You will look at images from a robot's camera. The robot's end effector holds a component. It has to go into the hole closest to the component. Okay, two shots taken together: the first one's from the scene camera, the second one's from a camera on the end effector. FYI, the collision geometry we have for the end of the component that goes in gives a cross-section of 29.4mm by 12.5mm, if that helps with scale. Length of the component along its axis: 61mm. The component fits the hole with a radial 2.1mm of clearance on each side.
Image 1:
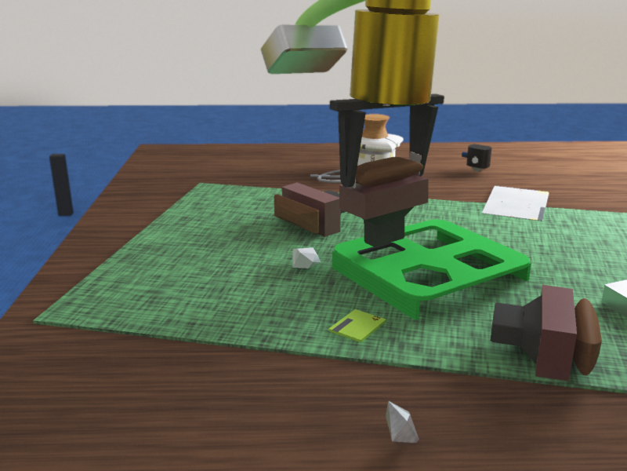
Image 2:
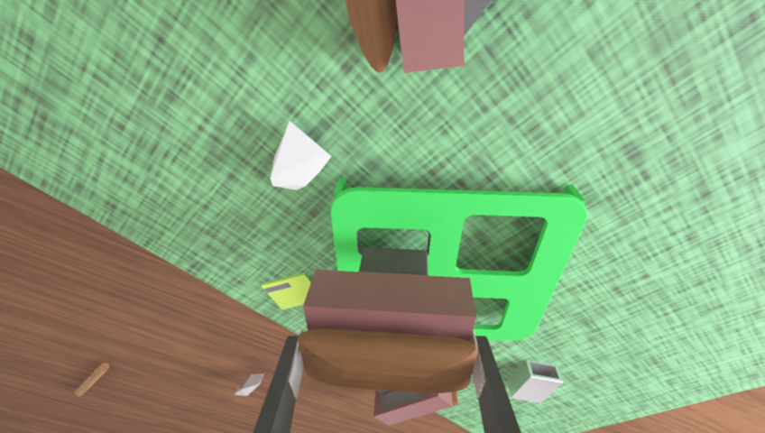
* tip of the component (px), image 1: (384, 240)
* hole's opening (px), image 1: (381, 250)
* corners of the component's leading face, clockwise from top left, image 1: (364, 242), (394, 234), (404, 238), (374, 247)
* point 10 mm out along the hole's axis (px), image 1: (382, 238)
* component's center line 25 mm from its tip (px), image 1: (384, 208)
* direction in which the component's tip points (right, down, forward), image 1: [0.04, 0.93, 0.35]
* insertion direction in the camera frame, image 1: [0.00, 0.92, 0.39]
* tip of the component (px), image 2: (395, 258)
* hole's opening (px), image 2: (393, 243)
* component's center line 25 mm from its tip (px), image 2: (391, 298)
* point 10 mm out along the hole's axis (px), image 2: (392, 257)
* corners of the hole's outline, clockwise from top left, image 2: (358, 228), (429, 231), (426, 257), (359, 254)
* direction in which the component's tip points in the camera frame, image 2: [0.08, -0.56, 0.82]
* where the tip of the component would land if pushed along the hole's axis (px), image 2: (395, 246)
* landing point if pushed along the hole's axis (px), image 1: (384, 251)
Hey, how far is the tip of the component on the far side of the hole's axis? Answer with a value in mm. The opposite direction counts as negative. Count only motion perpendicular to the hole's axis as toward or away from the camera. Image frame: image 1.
-0.7
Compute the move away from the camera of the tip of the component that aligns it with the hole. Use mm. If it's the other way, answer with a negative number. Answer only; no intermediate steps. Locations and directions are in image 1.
0.7
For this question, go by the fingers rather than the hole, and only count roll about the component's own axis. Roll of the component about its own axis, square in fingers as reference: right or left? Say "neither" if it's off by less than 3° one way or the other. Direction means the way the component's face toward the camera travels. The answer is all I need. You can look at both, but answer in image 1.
neither
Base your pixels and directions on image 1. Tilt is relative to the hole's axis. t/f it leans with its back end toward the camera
false
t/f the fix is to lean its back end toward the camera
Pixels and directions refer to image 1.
true
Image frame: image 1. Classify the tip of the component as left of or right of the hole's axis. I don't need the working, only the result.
right
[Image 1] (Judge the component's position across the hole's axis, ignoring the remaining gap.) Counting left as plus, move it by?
2.0 mm
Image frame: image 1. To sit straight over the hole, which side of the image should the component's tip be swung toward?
Left
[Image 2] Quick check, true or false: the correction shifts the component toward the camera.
True
